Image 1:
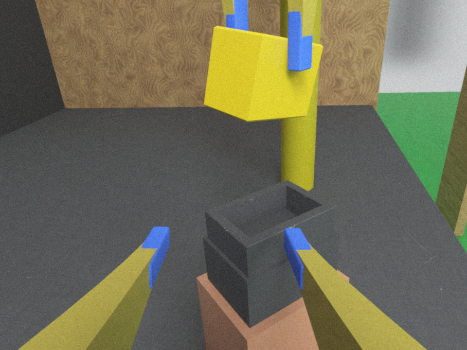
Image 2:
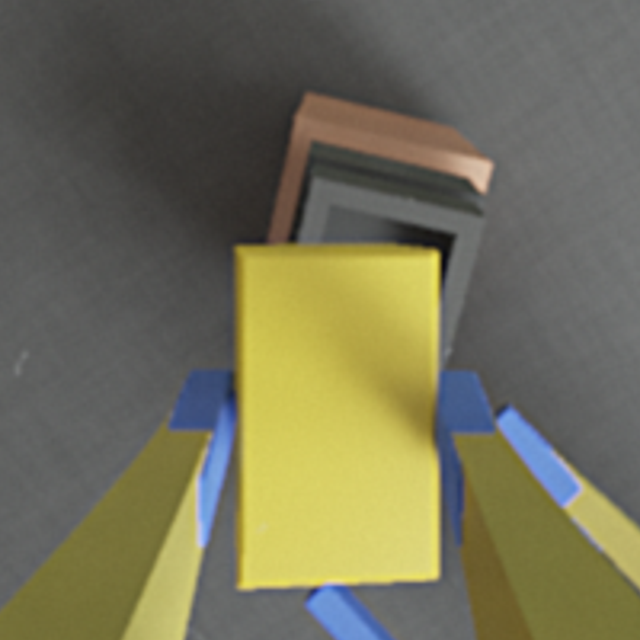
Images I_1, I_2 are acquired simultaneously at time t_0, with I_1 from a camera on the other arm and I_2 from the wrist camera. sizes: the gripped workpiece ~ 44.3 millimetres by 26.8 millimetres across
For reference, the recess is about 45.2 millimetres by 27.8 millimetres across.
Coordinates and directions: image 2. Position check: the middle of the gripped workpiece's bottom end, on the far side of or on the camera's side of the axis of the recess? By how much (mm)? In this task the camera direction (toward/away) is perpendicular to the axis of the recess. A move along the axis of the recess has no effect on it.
Camera's side, 4.6 mm

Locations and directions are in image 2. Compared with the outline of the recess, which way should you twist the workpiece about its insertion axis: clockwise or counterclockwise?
Twist it clockwise.

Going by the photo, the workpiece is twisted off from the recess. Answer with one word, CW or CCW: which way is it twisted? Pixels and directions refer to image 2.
CCW

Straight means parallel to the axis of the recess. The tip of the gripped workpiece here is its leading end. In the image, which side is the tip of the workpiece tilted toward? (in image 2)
Left

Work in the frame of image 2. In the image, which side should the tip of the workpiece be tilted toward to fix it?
Right

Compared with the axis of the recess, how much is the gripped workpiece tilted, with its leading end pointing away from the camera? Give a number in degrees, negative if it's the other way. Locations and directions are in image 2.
11
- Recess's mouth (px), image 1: [270, 208]
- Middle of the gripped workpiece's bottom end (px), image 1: [257, 111]
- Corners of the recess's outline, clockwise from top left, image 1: [217, 211], [286, 185], [322, 205], [249, 237]
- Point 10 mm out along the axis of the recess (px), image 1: [269, 191]
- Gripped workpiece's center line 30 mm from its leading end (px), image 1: [269, 45]
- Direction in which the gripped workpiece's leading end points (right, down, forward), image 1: [-0.16, 0.91, 0.38]
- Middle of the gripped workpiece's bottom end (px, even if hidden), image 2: [315, 377]
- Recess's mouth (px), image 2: [368, 318]
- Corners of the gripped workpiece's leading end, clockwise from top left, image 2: [240, 250], [389, 250], [389, 502], [239, 508]
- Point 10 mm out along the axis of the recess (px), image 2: [369, 333]
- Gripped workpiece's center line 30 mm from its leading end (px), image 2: [336, 412]
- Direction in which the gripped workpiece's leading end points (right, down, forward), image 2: [-0.13, 0.00, 0.99]
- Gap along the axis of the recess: 47.5 mm
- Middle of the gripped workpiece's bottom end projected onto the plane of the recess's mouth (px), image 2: [320, 299]
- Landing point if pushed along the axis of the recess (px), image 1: [259, 198]
